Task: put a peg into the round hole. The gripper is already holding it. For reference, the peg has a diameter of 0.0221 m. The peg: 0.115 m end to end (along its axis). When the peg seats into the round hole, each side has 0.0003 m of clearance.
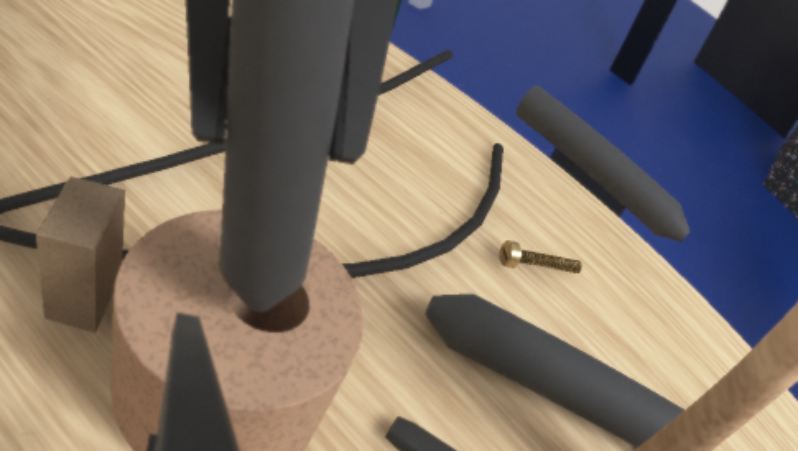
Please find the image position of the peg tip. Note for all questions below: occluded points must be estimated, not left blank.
(258, 300)

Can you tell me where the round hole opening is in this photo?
(269, 298)

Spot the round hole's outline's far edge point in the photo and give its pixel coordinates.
(277, 269)

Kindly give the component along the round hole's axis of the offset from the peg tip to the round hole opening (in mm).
2.7 mm

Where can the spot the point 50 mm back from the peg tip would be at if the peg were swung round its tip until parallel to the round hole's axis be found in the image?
(300, 154)

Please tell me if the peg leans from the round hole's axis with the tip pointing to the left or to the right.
Right

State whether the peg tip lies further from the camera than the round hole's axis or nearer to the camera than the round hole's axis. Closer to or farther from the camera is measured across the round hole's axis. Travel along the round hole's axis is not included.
Nearer

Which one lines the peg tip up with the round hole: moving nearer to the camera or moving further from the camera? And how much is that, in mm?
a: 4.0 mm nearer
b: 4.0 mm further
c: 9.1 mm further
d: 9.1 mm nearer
b

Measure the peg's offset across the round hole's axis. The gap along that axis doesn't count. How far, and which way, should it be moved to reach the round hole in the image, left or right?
2.5 mm right

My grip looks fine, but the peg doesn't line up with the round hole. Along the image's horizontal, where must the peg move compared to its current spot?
To the right of it.
